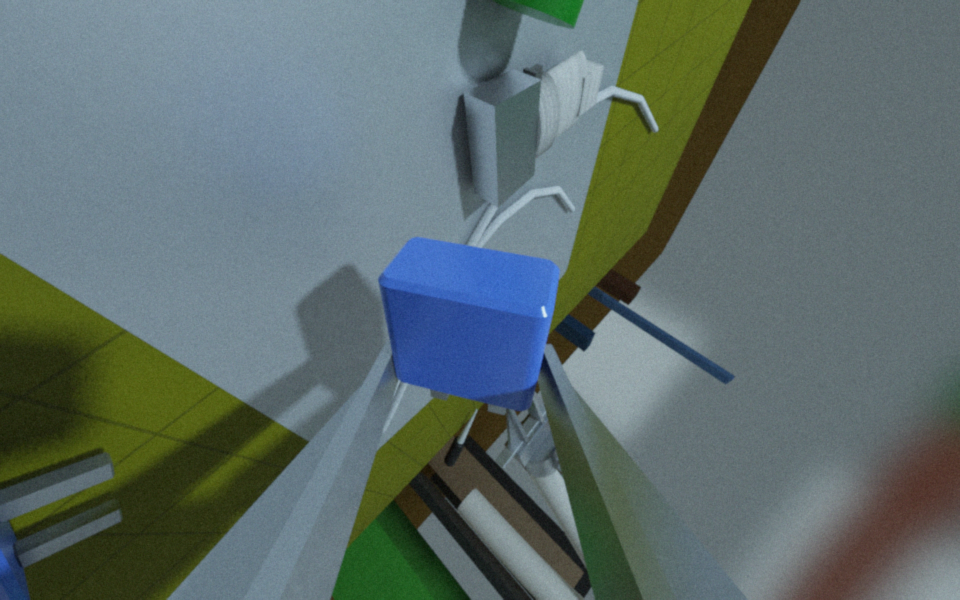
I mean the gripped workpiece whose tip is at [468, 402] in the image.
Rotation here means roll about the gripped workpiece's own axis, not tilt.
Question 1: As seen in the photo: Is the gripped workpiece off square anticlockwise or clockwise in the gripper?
Clockwise
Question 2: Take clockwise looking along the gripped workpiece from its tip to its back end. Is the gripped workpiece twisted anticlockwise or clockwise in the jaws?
Anticlockwise
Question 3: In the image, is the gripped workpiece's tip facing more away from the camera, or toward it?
Away
